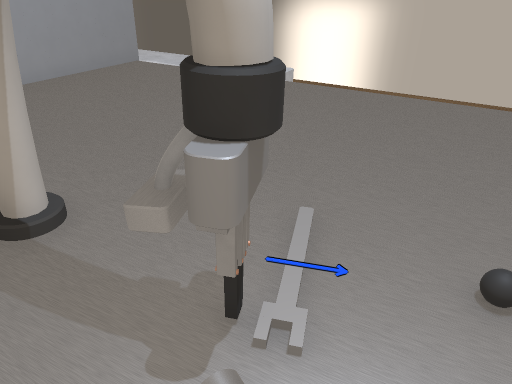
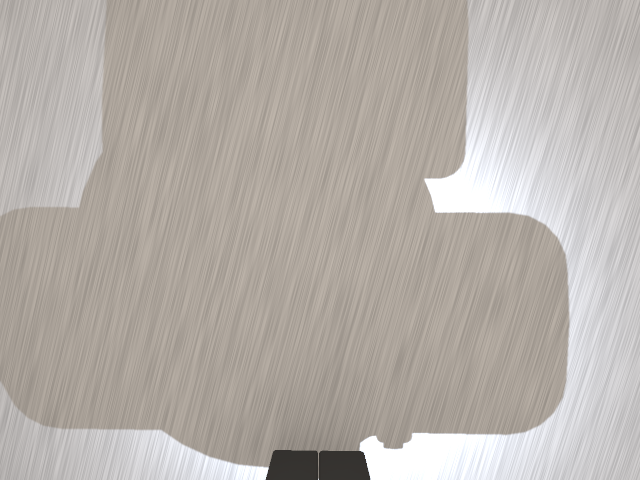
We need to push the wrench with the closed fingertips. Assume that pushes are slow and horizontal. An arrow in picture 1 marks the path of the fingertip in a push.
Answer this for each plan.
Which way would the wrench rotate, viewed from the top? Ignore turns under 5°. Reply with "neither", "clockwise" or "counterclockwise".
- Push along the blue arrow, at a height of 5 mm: clockwise
